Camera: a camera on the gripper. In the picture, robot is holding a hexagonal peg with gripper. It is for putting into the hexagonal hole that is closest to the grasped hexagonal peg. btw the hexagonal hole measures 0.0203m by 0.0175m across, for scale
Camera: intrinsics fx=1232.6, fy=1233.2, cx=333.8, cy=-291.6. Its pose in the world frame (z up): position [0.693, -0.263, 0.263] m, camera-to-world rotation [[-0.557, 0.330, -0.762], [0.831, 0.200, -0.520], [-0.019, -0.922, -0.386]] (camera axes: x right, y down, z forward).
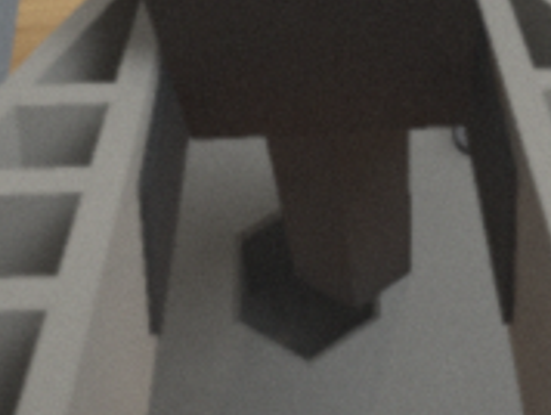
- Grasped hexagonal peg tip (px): x=353, y=240
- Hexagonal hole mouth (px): x=306, y=275
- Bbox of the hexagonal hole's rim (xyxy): [238, 203, 374, 354]
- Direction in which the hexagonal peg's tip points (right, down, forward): [0.05, 0.66, 0.75]
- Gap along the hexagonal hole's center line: 0.7 mm
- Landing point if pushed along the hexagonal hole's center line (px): x=353, y=242
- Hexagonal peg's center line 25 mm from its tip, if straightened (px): x=353, y=159
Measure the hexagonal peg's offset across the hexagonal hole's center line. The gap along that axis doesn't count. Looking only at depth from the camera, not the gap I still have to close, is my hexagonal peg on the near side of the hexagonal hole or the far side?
It's on the far side.
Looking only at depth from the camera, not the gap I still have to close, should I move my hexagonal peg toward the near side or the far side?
Toward the near side.
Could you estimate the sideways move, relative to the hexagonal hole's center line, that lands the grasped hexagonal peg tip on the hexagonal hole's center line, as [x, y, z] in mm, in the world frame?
[6.7, -3.0, -1.6]
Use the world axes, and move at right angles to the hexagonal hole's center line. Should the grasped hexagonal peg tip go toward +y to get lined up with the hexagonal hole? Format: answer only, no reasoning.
No
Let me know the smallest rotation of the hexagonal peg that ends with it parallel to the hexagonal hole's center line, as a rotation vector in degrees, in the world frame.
[-1, -3, 1]
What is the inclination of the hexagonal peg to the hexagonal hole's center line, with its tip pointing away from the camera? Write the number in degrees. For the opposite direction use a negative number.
2.3
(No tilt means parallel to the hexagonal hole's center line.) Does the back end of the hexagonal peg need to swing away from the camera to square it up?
Yes
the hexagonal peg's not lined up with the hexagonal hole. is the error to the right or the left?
to the right
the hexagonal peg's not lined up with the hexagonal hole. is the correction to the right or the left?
to the left
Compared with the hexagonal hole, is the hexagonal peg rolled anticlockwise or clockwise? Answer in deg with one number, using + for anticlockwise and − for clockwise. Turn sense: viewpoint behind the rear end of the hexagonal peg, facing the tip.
0.0
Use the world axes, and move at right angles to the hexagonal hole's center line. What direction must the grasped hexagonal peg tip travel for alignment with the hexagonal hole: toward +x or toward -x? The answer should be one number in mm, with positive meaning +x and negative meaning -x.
6.7
